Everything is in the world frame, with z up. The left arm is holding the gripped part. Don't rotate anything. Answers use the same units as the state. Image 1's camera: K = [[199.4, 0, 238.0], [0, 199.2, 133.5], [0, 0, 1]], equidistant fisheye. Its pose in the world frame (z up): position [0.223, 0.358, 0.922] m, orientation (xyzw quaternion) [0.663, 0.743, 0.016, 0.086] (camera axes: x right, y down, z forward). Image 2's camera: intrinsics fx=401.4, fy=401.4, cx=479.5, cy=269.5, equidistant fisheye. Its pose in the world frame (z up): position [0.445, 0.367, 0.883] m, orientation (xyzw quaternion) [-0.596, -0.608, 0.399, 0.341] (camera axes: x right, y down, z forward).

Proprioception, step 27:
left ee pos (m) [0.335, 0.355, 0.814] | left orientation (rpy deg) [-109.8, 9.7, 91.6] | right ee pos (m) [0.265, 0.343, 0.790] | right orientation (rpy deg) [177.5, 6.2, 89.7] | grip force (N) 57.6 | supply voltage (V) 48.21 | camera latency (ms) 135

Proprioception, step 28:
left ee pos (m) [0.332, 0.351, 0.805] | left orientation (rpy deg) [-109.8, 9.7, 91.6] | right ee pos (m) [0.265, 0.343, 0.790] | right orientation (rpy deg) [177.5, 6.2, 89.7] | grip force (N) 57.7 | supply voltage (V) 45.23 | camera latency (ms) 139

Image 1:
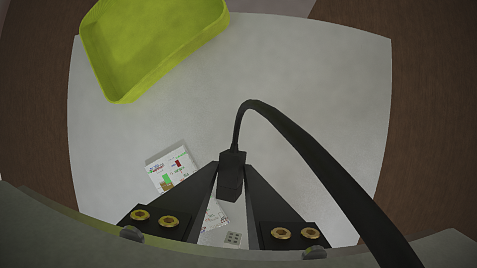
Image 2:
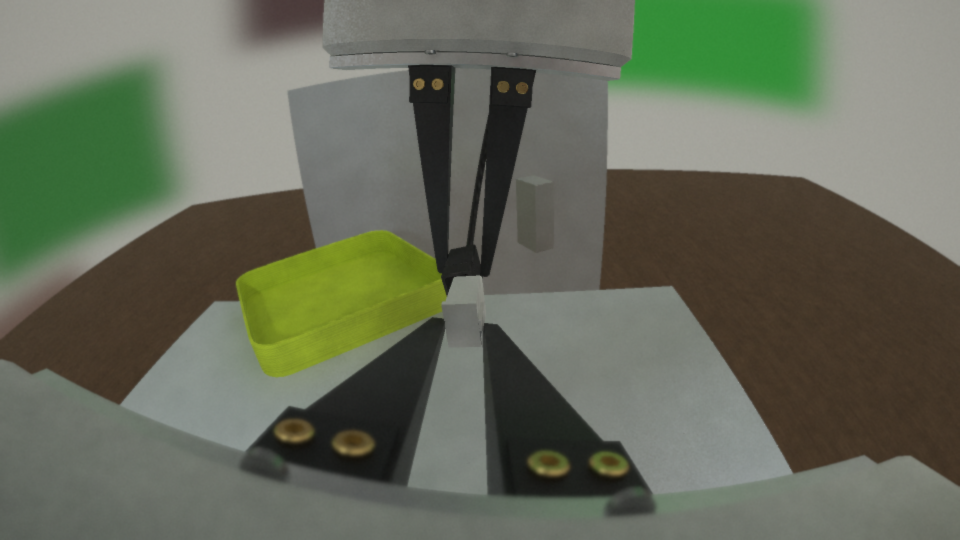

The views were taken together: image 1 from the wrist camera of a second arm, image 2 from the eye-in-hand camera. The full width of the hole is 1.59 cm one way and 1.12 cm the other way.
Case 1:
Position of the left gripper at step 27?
[0.335, 0.355, 0.814]
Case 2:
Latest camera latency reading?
139 ms
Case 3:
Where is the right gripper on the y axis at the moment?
0.343
